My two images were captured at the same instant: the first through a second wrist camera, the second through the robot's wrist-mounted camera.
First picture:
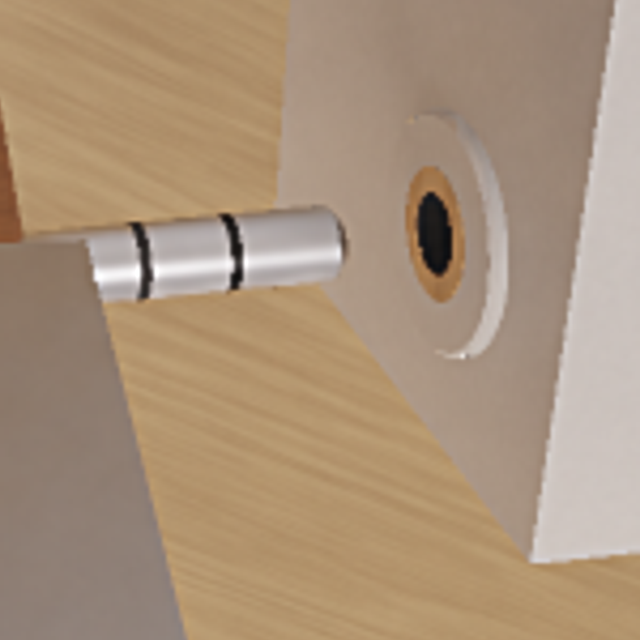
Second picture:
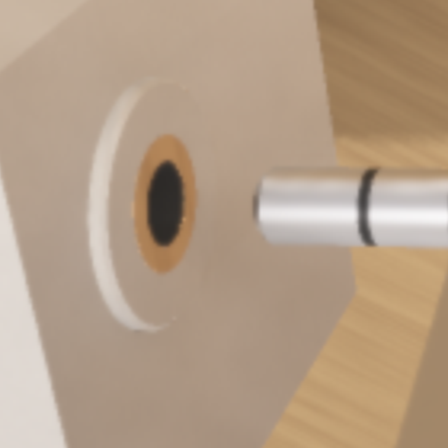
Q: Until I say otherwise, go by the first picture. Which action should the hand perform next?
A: It's lined up and straight, so push it straight in.
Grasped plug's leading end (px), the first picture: [337, 242]
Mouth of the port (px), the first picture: [434, 233]
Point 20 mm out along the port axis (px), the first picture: [199, 255]
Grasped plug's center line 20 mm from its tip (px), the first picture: [100, 264]
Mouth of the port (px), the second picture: [165, 203]
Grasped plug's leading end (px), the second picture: [263, 204]
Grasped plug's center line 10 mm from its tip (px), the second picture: [382, 207]
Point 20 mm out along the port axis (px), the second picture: [402, 209]
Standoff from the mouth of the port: 8.3 mm
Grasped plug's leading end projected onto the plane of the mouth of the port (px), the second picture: [166, 202]
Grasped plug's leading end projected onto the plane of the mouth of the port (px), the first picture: [433, 233]
